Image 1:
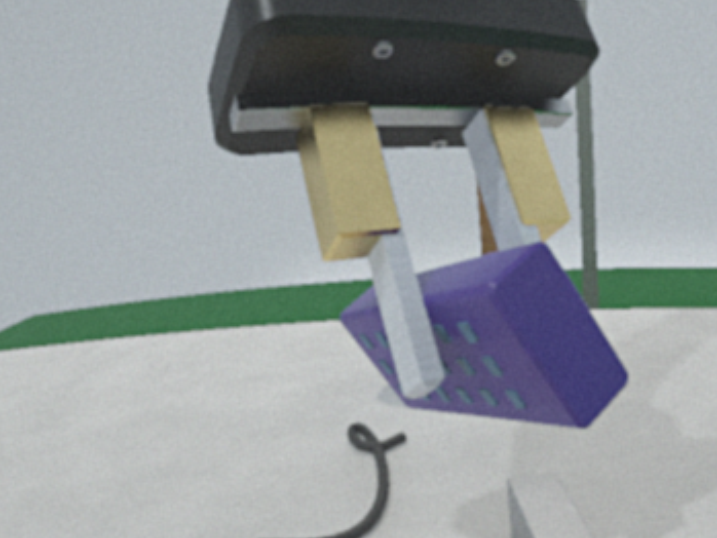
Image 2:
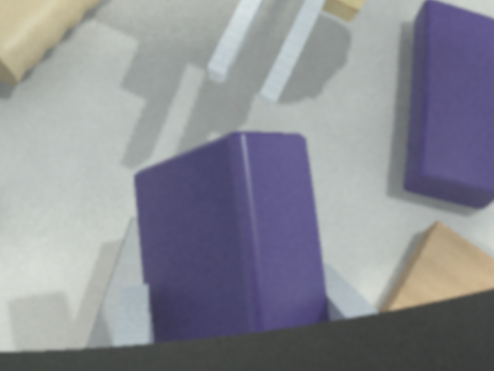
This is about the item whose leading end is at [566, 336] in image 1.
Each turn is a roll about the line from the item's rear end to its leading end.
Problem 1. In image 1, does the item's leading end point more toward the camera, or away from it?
toward
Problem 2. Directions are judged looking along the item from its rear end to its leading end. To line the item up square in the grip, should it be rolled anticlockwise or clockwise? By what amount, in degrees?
anticlockwise, 31 degrees
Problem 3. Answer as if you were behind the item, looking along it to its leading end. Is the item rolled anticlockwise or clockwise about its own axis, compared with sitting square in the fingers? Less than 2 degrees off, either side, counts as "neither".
clockwise
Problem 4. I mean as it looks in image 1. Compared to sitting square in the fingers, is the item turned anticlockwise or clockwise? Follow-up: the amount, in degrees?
anticlockwise, 31 degrees
